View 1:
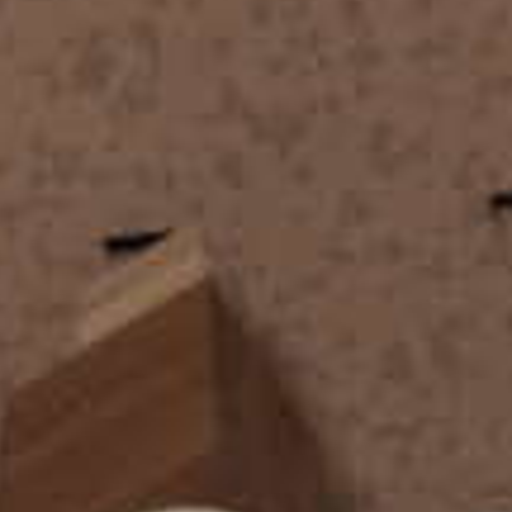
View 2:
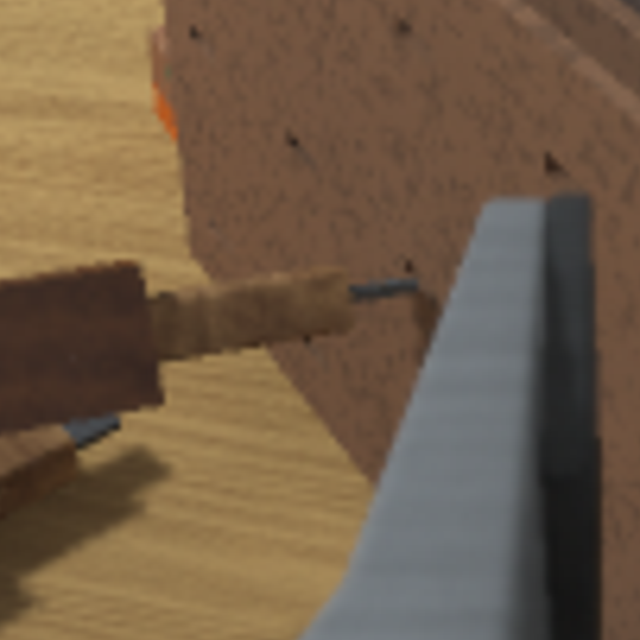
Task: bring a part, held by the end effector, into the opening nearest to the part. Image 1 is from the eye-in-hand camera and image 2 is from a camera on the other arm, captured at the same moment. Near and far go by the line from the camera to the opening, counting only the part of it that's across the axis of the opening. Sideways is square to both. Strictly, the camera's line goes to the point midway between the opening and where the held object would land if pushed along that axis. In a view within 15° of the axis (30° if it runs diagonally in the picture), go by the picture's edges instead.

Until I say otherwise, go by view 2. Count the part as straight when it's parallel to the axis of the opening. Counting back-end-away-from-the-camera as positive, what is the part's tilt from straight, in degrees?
9 degrees

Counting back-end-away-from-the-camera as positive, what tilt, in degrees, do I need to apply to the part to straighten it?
-9 degrees

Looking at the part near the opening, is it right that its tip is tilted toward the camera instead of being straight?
Yes

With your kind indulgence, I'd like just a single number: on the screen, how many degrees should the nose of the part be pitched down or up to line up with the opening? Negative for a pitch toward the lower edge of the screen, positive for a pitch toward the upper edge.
+8°

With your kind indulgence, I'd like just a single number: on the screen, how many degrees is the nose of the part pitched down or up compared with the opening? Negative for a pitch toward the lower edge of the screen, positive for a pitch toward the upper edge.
-8°

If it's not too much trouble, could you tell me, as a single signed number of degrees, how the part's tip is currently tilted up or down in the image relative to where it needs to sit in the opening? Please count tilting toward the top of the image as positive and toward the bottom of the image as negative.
-8°
